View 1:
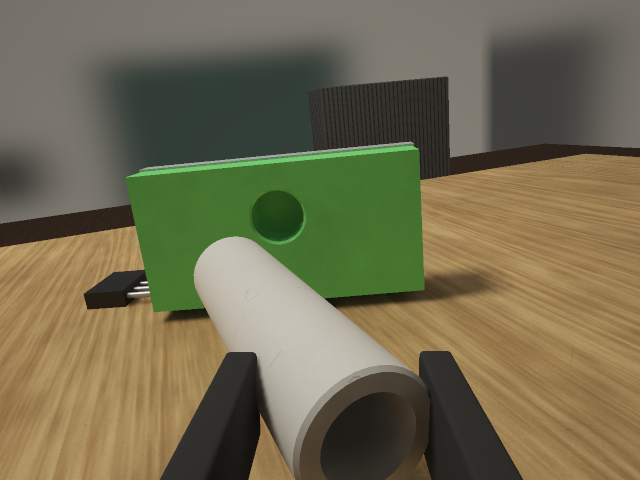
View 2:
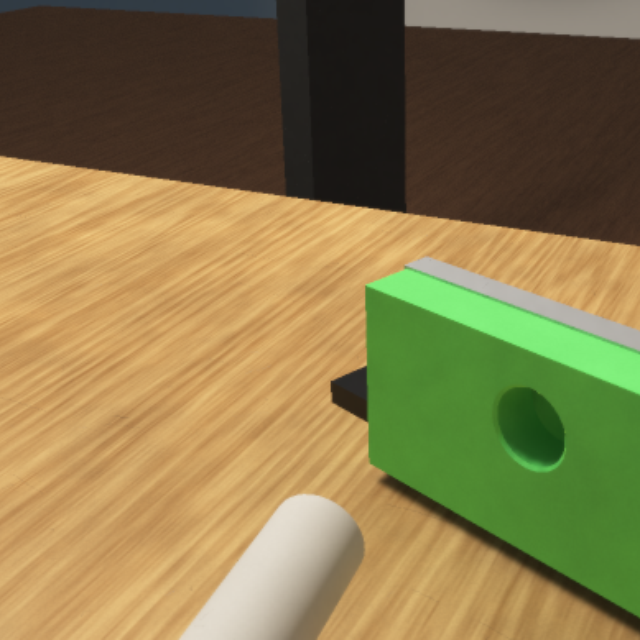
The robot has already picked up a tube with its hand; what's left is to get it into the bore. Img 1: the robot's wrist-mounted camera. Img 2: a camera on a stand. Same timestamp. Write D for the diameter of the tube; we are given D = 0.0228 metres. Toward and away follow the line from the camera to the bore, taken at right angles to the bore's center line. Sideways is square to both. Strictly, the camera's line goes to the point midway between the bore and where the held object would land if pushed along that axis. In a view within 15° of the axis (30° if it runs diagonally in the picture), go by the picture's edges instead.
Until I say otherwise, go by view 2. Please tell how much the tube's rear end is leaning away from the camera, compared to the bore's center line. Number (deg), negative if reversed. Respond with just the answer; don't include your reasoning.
-18
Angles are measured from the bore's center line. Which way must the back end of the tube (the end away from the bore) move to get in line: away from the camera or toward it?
Away from the camera
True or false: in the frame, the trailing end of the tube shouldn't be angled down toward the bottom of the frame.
True
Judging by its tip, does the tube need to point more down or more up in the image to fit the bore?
down
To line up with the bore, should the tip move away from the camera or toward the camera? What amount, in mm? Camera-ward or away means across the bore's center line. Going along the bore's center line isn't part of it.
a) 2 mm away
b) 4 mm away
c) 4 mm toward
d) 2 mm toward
c
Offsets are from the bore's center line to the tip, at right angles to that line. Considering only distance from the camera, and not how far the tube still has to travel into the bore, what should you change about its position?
Move it closer to the camera
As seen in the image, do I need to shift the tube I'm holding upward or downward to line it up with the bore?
downward
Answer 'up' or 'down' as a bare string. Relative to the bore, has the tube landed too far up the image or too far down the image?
up
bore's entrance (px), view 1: [277, 216]
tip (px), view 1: [233, 274]
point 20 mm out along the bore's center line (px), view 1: [271, 228]
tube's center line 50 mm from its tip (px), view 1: [294, 349]
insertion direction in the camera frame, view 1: [0.02, -0.28, 0.96]
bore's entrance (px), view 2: [528, 428]
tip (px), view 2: [318, 536]
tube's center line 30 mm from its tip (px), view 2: [259, 625]
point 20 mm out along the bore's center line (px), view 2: [479, 457]
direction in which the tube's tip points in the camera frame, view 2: [0.36, -0.36, 0.86]
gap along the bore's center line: 71 mm
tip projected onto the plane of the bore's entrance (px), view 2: [513, 422]
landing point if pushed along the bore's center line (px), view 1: [266, 218]
